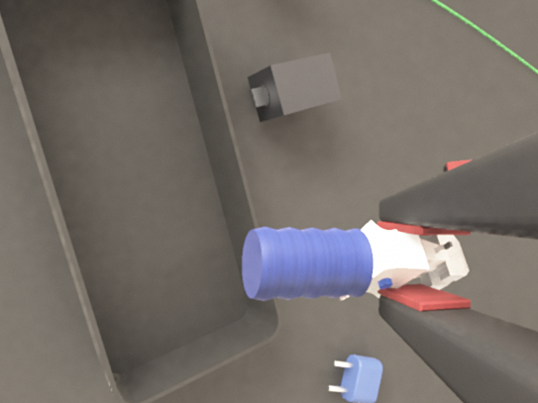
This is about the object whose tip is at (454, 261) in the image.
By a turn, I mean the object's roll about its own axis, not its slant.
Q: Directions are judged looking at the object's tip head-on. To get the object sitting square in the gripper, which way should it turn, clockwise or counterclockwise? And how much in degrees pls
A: 29° counterclockwise
